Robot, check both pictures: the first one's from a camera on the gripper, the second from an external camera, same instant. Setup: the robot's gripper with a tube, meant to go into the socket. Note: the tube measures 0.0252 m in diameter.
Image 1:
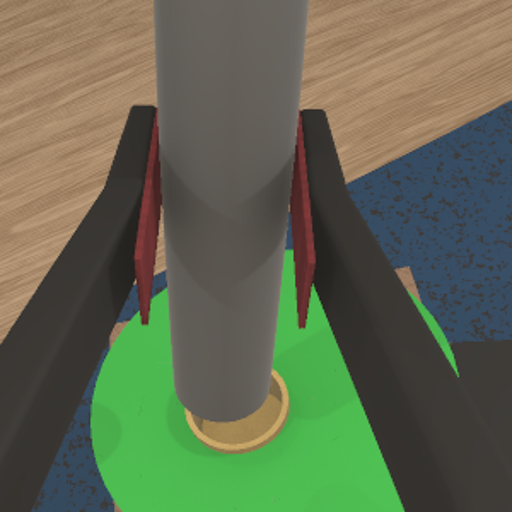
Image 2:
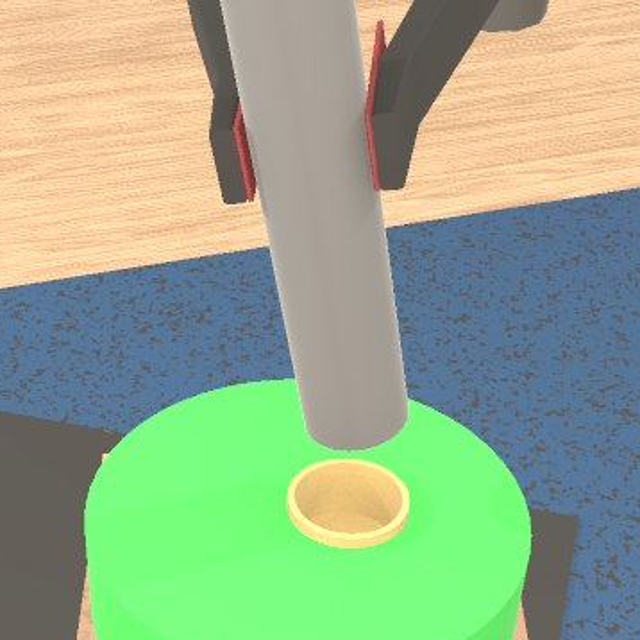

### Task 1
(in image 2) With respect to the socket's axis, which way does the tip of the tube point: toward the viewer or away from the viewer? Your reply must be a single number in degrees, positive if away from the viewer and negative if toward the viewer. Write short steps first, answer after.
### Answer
If it were straight, the tube would be seen about 53° from end-on
It's seen about 50° from end-on
Its rear end leans 53 - 50 = 3° toward the viewer, so its tip points away from the viewer
=> 3
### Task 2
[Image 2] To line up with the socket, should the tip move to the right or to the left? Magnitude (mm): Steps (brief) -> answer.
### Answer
Tip at (356, 415), socket at (348, 497)
Gap along the axis ≈ 21.9 mm
Pushed straight in, it lands at (350, 485)
Its miss has a component of 1.0 px to the right
Scale that way ≈ 4.02 px/mm
Offset = 1.0 / 4.02 = 0.2 mm
=> Left, 0.2 mm
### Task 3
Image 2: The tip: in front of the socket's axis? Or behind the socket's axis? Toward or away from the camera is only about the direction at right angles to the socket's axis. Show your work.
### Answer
Image 2: tip at (356, 415), socket at (348, 497)
Image 1: tip at (222, 381), socket at (236, 402)
Let g be the gap along the axis, d the offset away from image 2's camera, and s the offset to the right in image 2
s ≈ 0.2 mm
In image 2 it looks 19.6 mm out along the axis: 0.76 g + 0.65 d = 19.6
In image 1 it looks 6.6 mm out along the axis: 0.48 g - 0.84 d + 0.25 s = 6.6
Solving: g = 21.8 mm, d = 4.7 mm
=> Behind
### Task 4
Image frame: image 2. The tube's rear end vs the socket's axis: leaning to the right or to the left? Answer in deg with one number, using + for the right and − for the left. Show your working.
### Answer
Tip at (356, 415)
50 mm back along its center line: (327, 240)
If it were straight, that would be at (372, 231)
The difference has a component of 43.5 px to the left
At about 4.63 px/mm, that's 43.5 / 4.63 = 9.4 mm
Its rear end leans asin(9.4 / 50) = 11° that way, so its tip points to the right
=> -11
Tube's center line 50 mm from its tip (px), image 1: (224, 254)
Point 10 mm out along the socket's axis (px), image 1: (230, 386)
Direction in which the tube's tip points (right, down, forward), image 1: [-0.03, 0.80, 0.59]
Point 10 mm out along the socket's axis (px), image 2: (351, 466)
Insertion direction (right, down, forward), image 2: [-0.01, 0.74, 0.67]
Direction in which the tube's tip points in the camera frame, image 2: [0.19, 0.70, 0.69]
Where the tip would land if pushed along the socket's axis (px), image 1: (235, 416)
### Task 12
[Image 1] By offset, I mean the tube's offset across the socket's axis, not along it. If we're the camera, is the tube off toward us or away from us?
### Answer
toward us
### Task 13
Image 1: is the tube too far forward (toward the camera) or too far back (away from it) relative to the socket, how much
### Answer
too far forward, 4.4 mm
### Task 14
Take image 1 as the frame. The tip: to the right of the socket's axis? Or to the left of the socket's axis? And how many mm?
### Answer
Left, 1.6 mm
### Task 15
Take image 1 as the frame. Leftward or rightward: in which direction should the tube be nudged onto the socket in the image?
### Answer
Rightward
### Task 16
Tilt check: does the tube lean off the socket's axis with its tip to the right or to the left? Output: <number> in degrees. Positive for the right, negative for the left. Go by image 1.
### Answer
-11
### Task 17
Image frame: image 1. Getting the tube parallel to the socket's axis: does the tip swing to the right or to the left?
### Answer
Right
